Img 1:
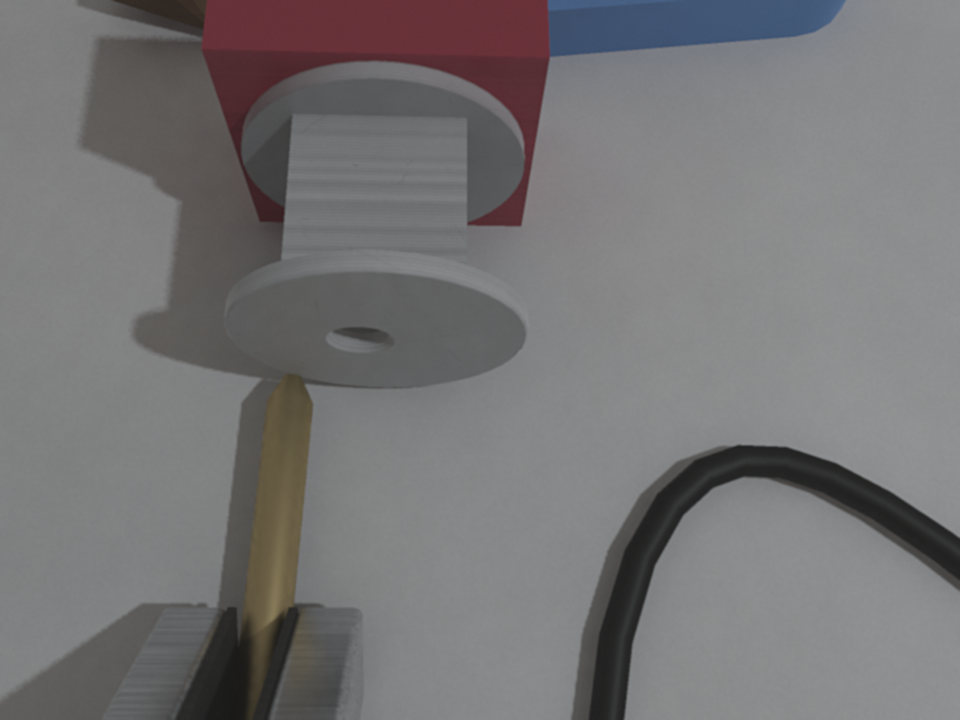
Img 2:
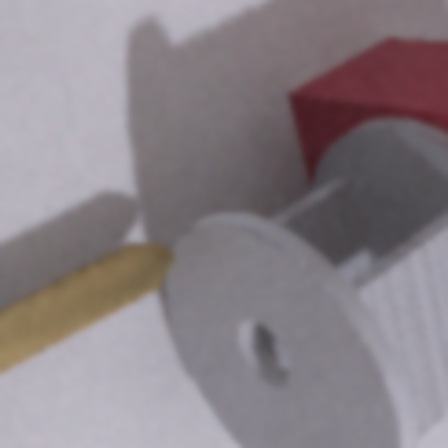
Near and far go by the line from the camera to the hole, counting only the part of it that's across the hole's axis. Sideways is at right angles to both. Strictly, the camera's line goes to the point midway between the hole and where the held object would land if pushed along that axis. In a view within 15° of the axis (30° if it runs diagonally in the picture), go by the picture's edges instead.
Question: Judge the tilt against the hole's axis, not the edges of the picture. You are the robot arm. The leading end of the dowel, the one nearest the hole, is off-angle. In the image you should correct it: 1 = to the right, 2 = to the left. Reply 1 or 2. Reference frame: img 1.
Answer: 2
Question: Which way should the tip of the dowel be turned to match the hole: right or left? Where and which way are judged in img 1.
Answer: Left
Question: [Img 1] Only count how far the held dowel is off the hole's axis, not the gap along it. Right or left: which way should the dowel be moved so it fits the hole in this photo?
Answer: right
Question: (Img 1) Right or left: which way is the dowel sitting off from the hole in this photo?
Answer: left
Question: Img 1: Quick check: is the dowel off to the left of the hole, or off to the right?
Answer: It's off to the left.
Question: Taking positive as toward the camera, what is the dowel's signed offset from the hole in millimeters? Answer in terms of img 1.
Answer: -18 mm
